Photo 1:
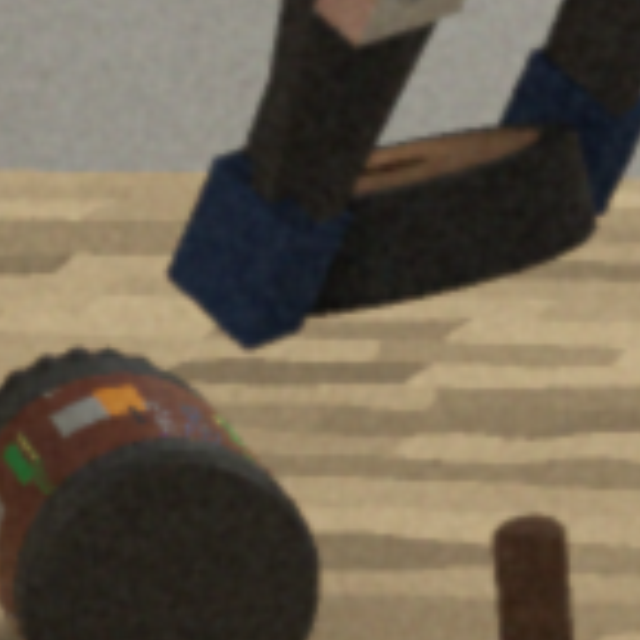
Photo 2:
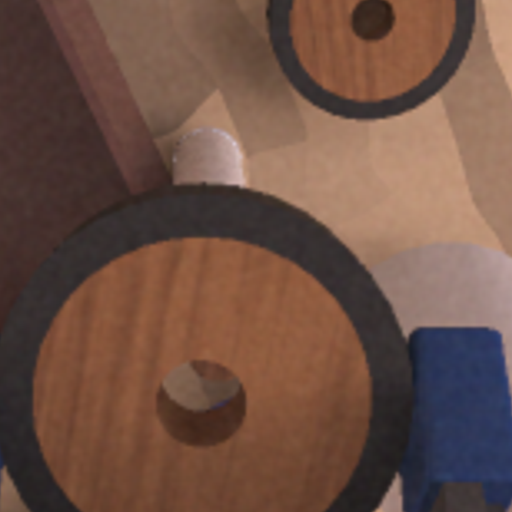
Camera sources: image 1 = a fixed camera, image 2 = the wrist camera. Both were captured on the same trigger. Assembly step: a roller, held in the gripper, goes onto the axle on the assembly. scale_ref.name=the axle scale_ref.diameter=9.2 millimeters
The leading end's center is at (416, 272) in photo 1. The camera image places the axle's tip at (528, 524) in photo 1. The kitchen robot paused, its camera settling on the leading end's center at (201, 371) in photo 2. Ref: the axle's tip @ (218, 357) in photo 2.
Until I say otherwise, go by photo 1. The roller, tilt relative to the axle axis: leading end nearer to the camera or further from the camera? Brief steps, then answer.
If it were straight, the roller would be seen about 75° from end-on
It's seen about 81° from end-on
Its back end leans 81 - 75 = 6° further from the camera, so its leading end points nearer to the camera
Answer: nearer

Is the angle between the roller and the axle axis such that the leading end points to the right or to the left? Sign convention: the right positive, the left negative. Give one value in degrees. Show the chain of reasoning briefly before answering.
Leading end at (416, 272)
10 mm back along its center line: (398, 193)
If it were straight, that would be at (410, 193)
The difference has a component of 11.9 px to the left
At about 8.27 px/mm, that's 11.9 / 8.27 = 1.4 mm
Its back end leans asin(1.4 / 10) = 8° that way, so its leading end points to the right
Answer: +8

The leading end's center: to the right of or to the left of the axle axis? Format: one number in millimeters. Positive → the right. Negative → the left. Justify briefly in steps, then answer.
Leading end at (416, 272), axle at (528, 524)
Gap along the axis ≈ 31.5 mm
Pushed straight on, it lands at (435, 516)
Its miss has a component of 92.6 px to the left
Scale that way ≈ 8.15 px/mm
Offset = 92.6 / 8.15 = 11.4 mm
Answer: -11.4

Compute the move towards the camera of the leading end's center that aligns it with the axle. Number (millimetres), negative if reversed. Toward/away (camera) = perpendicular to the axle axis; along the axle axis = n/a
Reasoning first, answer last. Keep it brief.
Photo 1: leading end at (416, 272), axle at (528, 524)
Photo 2: leading end at (201, 371), axle at (218, 357)
Let g be the gap along the axis, d the offset away from photo 1's camera, and s the offset to the right in photo 1
s ≈ -11.4 mm
In photo 1 it looks 31.9 mm out along the axis: 0.95 g + 0.31 d = 31.9
In photo 2 it looks -2.2 mm across the axis (right is positive): 0.78 d + 0.62 s = -2.2
Solving: g = 31.5 mm, d = 6.2 mm
Answer: +6.2
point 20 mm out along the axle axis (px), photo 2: (222, 419)
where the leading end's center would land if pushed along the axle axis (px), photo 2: (199, 279)
